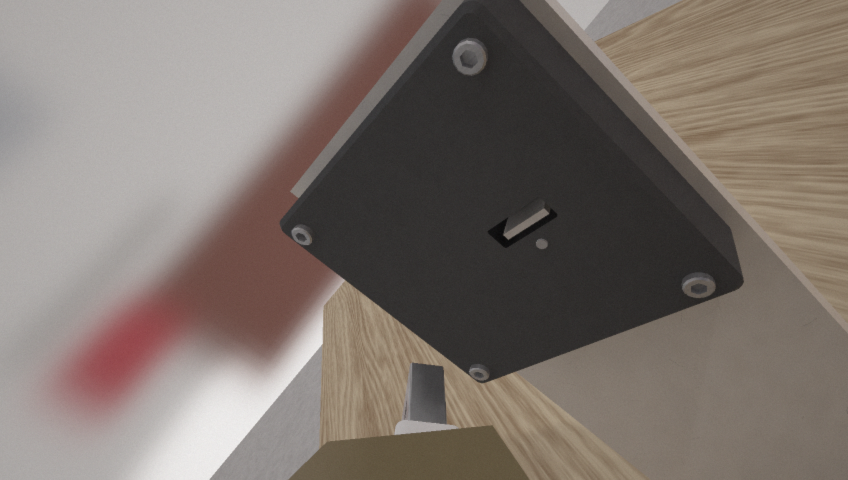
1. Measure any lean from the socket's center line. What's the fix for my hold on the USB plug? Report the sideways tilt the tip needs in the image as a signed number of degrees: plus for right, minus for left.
14°
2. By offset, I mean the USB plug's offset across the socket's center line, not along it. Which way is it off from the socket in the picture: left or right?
Left
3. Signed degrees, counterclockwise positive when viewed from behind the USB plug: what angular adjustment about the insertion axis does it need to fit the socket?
-34
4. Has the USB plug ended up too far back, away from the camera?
Yes
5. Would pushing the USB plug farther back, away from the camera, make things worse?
Yes
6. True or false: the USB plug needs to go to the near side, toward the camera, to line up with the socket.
True
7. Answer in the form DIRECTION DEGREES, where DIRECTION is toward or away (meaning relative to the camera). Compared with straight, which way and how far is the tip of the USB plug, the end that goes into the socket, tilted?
away 24
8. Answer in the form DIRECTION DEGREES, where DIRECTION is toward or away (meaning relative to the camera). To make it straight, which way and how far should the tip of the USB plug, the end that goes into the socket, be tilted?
toward 24
